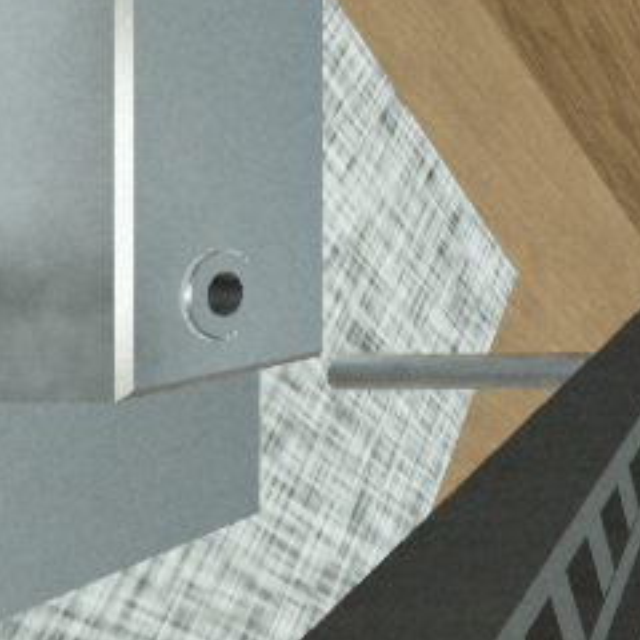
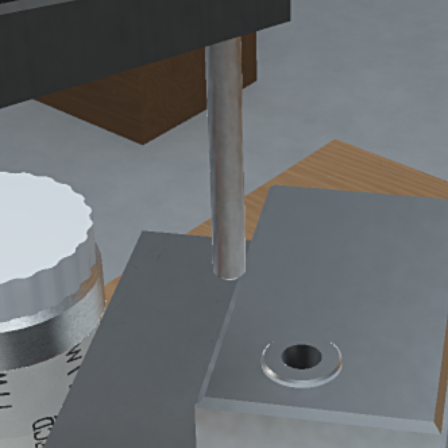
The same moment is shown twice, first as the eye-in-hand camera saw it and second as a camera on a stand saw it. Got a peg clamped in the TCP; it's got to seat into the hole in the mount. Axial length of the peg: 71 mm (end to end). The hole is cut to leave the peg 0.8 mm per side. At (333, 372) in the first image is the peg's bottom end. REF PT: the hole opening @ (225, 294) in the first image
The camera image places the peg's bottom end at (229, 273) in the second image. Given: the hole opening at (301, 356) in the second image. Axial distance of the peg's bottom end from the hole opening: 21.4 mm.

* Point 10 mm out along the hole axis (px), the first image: (296, 293)
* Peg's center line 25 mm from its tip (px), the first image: (523, 371)
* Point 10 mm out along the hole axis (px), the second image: (302, 305)
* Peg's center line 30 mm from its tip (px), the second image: (224, 88)
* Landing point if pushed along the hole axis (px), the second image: (232, 387)
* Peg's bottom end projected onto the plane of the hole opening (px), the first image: (170, 372)
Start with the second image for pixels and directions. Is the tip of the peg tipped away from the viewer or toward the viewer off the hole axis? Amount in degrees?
0 deg
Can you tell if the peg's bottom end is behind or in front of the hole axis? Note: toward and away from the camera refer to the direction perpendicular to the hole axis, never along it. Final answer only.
In front
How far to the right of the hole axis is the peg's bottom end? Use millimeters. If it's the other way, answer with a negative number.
-11
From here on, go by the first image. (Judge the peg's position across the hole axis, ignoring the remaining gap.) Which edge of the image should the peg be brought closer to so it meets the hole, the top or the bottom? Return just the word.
top
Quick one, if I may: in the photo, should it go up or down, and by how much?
Up, 11 mm
